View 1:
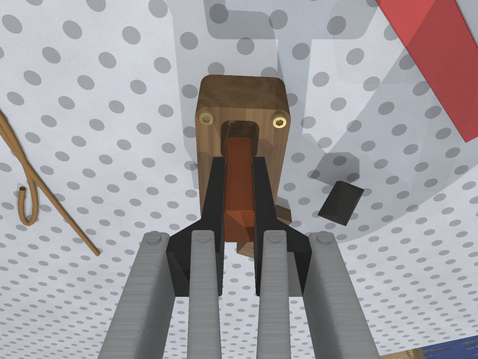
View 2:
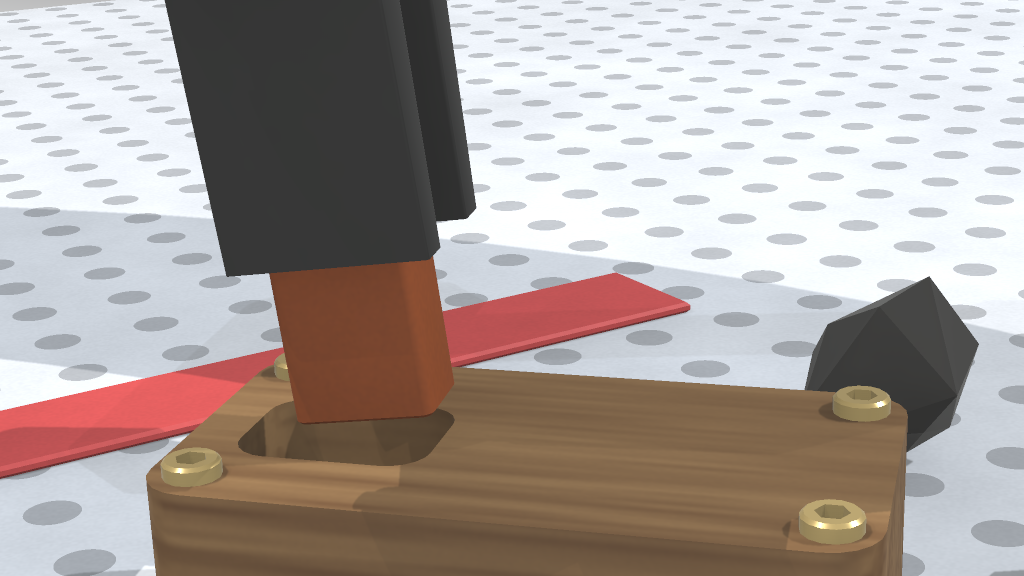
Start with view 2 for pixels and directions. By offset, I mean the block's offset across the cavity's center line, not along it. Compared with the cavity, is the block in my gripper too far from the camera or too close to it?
It's too close to the camera.

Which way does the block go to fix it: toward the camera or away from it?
Away from the camera, 1.5 mm.

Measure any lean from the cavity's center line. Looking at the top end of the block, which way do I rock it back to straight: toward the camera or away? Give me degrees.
Toward the camera, 2.6°

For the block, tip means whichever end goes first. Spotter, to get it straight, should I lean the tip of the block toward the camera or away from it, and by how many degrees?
Away from the camera, 2.6°

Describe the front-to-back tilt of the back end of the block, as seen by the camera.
Leaning away from the camera

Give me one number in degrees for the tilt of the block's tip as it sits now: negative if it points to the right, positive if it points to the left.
-6.4°

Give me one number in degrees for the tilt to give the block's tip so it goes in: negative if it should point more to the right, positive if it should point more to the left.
+6.4°

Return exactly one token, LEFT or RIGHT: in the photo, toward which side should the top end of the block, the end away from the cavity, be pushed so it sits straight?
RIGHT

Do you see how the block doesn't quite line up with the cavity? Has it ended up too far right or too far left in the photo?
It's ended up too far right.

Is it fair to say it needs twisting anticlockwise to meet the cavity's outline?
No

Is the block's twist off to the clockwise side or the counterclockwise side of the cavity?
counterclockwise
